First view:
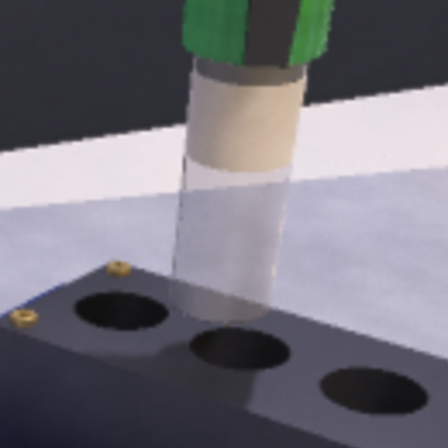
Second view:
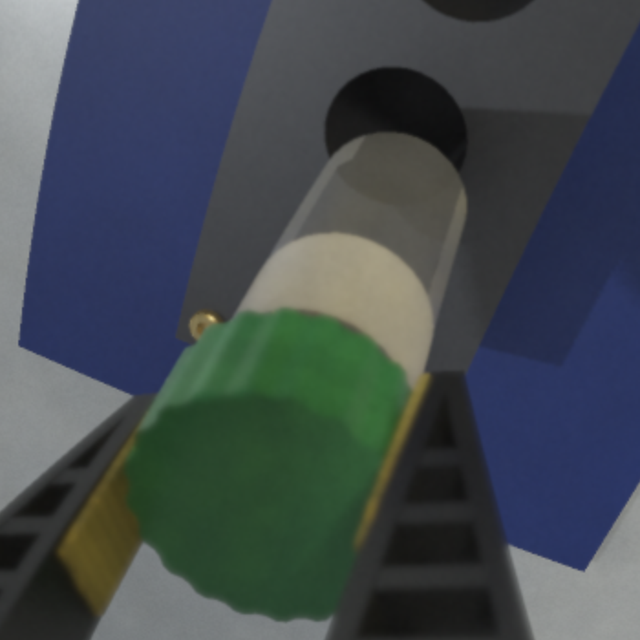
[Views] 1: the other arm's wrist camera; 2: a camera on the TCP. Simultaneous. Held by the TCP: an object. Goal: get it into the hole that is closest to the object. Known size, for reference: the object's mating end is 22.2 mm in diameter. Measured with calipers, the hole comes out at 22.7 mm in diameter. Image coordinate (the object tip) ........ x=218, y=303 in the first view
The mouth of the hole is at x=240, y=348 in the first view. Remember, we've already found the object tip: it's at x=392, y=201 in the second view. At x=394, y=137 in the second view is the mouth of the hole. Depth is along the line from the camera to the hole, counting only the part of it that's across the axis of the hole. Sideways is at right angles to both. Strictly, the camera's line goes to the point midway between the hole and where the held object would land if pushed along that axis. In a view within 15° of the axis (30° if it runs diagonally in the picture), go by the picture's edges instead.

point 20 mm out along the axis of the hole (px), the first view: x=251, y=264
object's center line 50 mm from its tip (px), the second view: x=308, y=396
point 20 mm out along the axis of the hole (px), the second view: x=360, y=189
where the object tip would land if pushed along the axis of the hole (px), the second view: x=408, y=173
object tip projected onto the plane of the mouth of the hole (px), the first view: x=213, y=348
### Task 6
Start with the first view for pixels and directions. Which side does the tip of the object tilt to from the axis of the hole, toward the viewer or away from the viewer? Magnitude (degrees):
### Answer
away, 3.1 deg
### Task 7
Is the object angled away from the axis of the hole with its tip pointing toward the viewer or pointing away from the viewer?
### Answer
away
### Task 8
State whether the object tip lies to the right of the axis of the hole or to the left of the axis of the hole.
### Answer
left
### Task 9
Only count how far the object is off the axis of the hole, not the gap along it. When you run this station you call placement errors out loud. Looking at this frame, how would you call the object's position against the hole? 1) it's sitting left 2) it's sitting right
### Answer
1
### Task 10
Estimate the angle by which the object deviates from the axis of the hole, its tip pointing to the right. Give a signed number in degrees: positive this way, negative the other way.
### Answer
-0.2
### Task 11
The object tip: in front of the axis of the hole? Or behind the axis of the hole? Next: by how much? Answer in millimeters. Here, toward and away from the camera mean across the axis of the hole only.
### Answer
in front, 2 mm
